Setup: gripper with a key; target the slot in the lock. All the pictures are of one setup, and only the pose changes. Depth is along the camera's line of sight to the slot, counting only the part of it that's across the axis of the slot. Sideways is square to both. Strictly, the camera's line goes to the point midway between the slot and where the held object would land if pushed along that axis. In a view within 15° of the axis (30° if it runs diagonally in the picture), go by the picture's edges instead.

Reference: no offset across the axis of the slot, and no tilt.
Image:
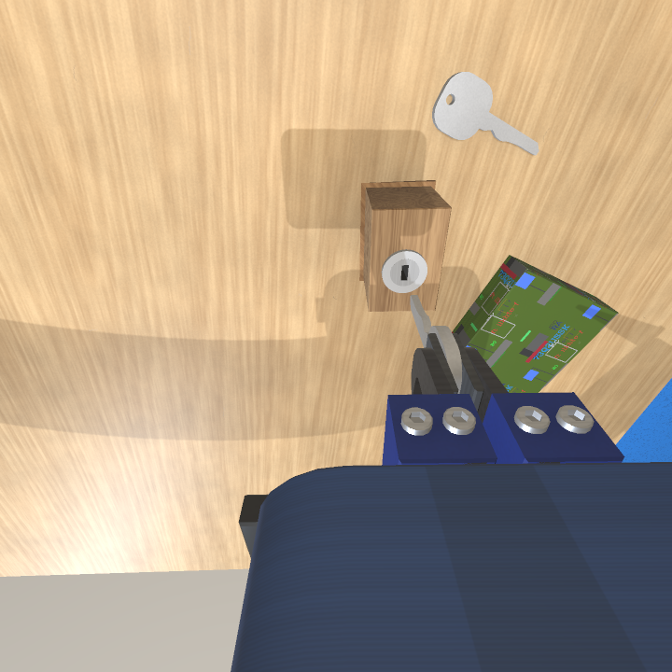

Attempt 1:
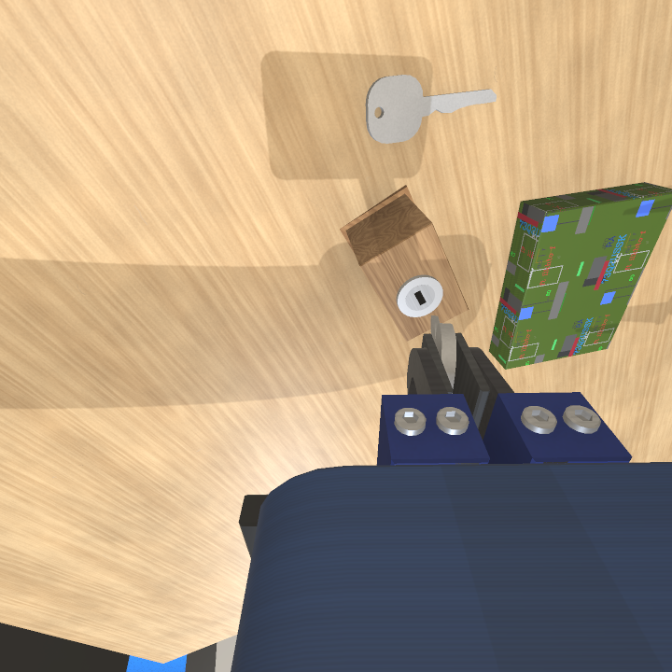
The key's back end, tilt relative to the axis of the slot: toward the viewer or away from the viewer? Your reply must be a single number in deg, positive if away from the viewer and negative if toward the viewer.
-23
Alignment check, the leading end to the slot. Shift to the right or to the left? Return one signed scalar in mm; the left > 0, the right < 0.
0.7
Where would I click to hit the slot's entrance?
[420, 297]

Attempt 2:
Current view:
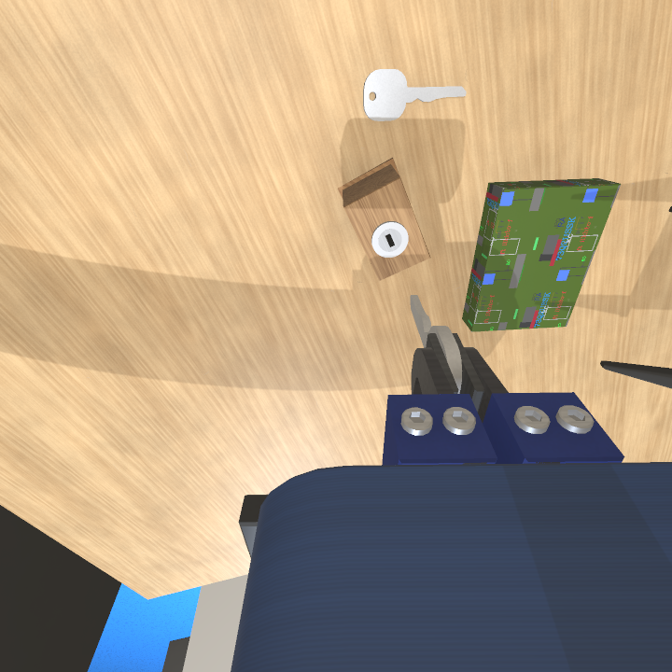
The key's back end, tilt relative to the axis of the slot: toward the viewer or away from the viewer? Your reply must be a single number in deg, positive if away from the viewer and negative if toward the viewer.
0
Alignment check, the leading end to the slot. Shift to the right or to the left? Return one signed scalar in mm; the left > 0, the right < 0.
1.3
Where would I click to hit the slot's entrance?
[390, 240]

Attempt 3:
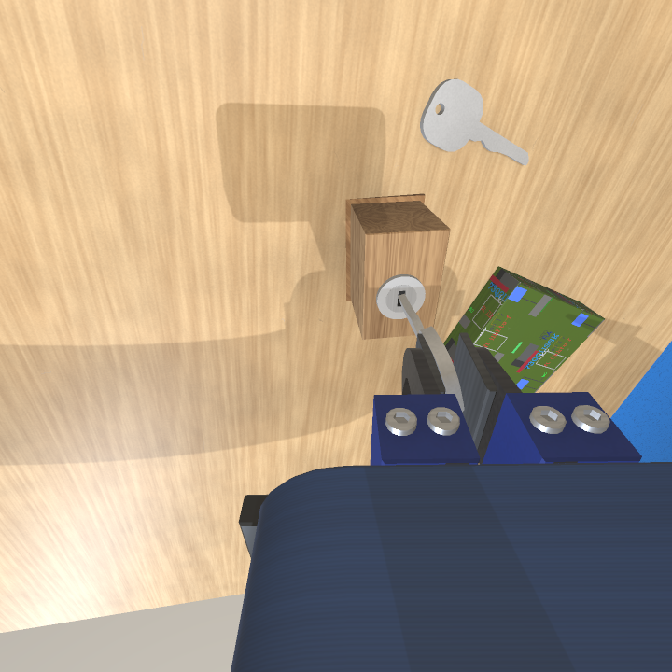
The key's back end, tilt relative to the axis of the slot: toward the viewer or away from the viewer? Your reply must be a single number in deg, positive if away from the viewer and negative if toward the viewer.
-1
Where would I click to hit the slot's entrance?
[401, 298]
